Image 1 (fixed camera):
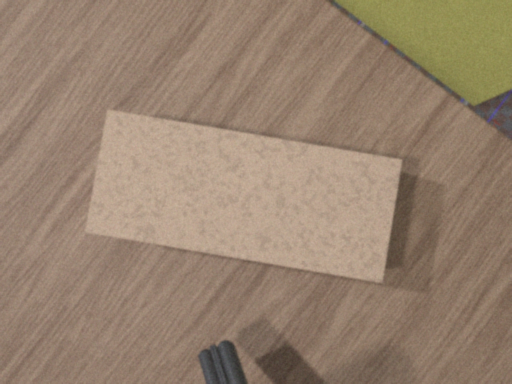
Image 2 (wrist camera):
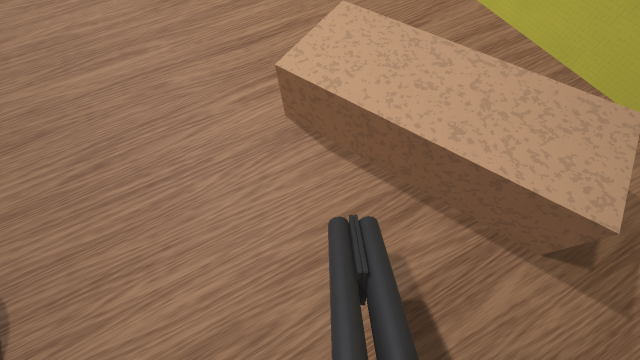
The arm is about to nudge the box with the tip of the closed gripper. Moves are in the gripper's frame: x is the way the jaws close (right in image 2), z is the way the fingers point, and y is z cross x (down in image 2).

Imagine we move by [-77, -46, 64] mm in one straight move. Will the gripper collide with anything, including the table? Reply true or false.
false
